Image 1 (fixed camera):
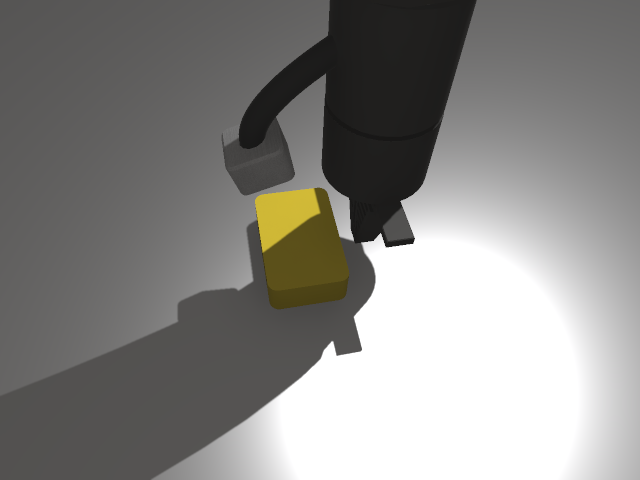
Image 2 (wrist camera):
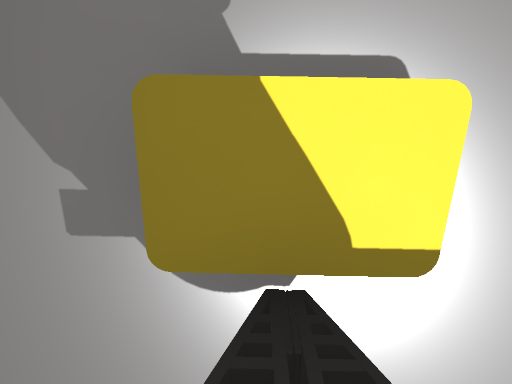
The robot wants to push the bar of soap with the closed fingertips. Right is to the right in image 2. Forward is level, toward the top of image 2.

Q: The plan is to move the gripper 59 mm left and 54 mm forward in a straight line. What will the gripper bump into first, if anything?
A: The bar of soap
